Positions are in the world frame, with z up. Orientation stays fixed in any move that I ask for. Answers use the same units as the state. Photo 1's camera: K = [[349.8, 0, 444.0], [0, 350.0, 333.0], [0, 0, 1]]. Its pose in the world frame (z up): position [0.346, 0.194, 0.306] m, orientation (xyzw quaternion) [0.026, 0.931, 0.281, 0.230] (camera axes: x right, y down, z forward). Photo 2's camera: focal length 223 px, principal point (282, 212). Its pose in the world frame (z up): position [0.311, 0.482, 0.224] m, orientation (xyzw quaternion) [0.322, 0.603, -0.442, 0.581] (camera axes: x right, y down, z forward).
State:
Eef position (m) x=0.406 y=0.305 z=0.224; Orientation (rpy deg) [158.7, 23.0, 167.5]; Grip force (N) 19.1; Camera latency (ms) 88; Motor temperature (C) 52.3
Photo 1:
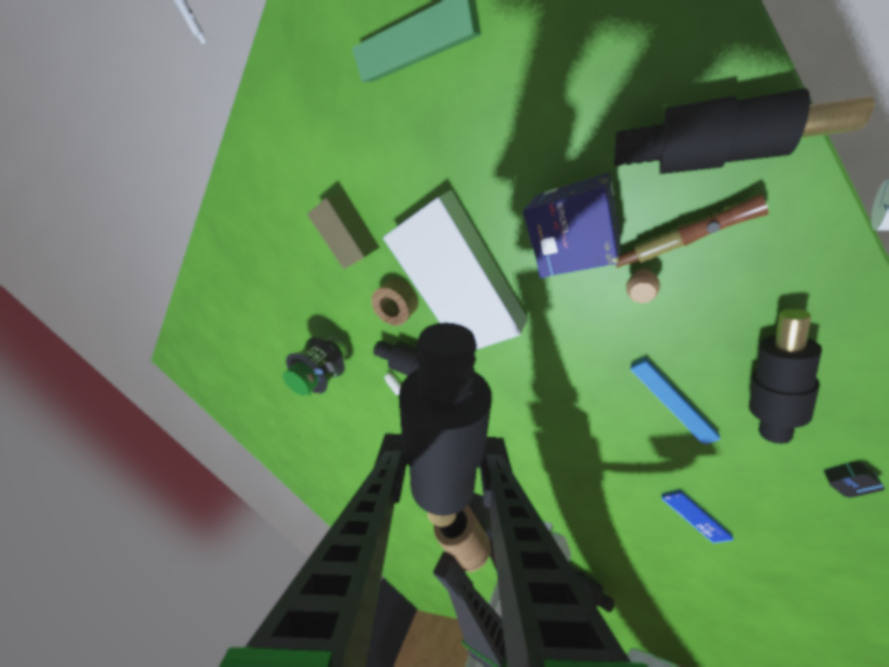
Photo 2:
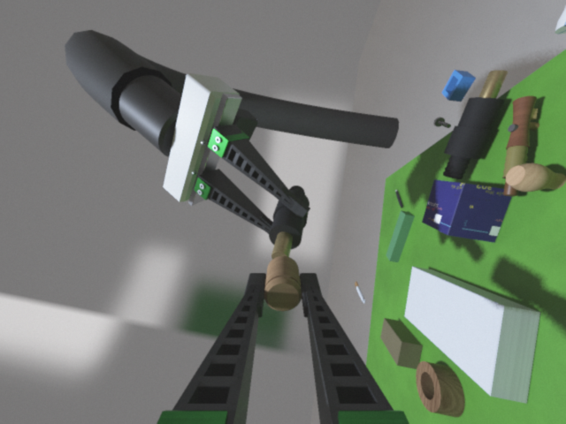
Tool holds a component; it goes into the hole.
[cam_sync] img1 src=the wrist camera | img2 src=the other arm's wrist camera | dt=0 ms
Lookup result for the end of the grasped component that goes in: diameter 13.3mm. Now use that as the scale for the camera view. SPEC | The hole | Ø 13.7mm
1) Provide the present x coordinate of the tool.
0.406
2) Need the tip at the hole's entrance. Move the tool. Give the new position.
x=0.405 y=0.320 z=0.220
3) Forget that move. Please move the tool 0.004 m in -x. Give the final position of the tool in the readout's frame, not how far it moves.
x=0.402 y=0.305 z=0.224
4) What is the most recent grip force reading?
19.1 N
